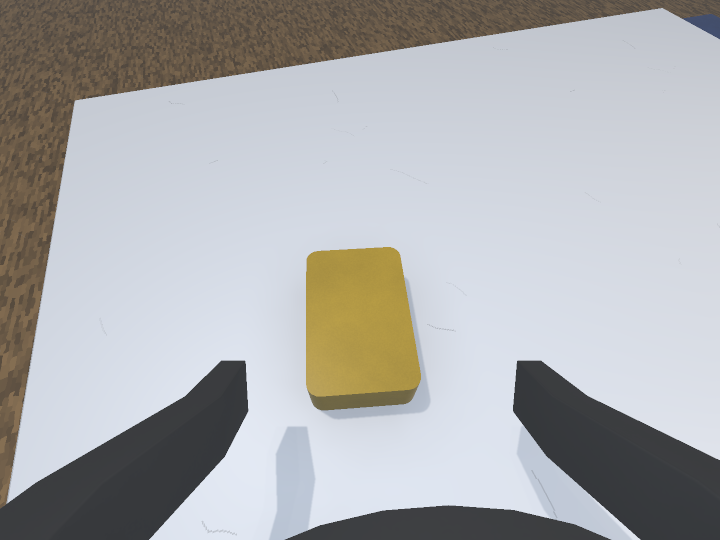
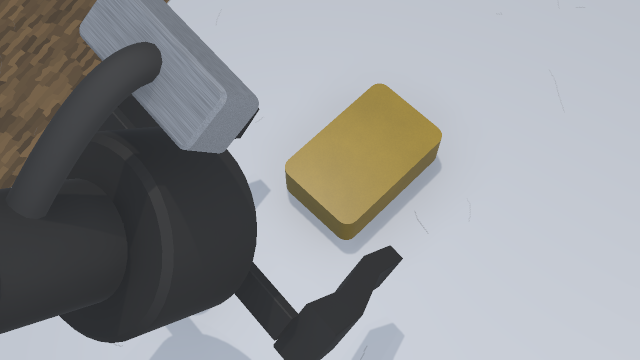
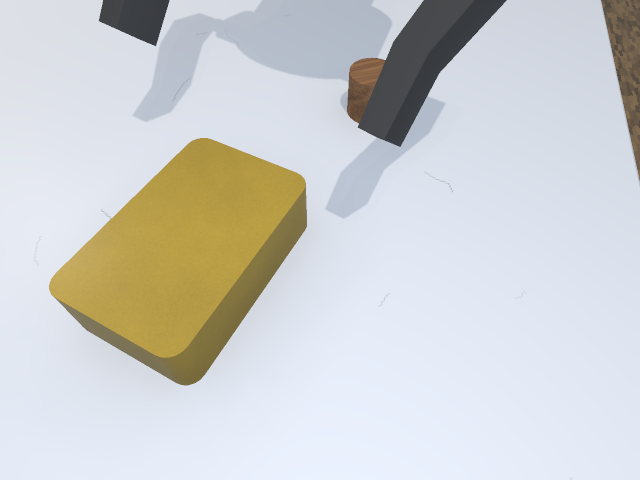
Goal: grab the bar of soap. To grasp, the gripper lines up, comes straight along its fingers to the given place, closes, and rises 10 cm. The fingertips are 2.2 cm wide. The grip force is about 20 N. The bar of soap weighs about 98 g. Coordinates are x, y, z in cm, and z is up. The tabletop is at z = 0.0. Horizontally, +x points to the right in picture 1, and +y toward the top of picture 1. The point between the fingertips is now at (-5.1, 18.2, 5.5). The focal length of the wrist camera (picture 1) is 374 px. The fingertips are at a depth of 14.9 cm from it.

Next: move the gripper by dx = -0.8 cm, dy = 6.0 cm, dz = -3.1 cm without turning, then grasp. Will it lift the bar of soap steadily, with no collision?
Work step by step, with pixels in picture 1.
Open fingertips: (263, 295) and (455, 295)
Their height above the table: 2.5 cm
Way in: clear.
The fingers overlap it by 1.2 cm from their tips.
Width at the pads: 5.6 cm
Once gripped, the pads press on it about 5° from head-on.
Weight: about 98 g
Center of mass: (358, 322)
The pads can hold that.
Answer: Yes.
